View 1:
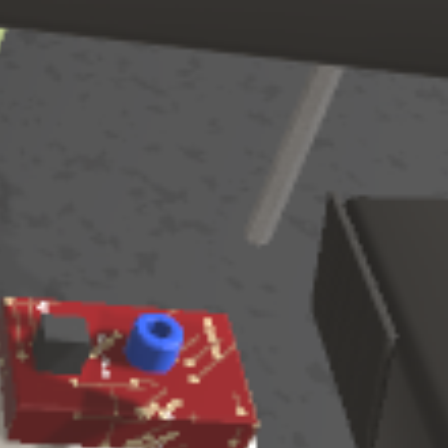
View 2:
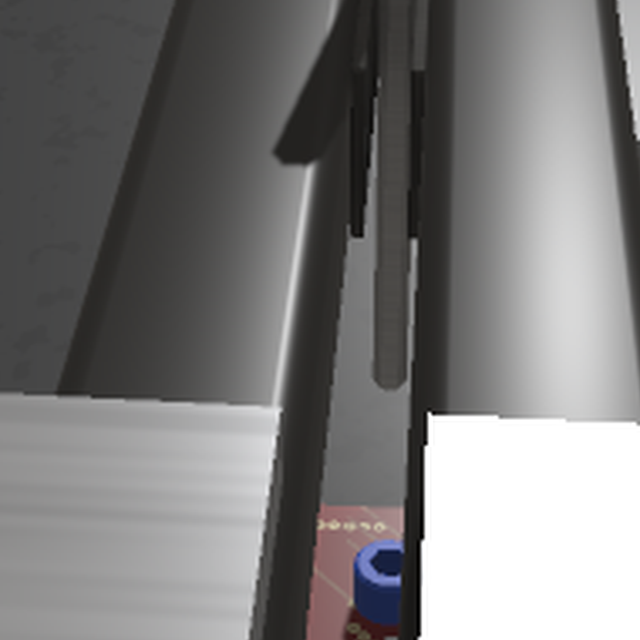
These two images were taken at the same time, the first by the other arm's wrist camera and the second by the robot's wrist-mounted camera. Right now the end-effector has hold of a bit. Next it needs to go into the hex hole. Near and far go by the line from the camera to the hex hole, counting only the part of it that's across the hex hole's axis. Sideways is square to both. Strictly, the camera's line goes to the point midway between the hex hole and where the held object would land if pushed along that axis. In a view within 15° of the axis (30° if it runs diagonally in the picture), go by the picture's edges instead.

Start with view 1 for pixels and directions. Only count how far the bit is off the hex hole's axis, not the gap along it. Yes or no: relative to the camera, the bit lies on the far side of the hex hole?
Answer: Yes
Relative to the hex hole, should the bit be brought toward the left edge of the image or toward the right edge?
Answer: It should be brought toward the left edge.
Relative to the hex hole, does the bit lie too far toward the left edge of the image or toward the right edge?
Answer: It lies too far toward the right edge.
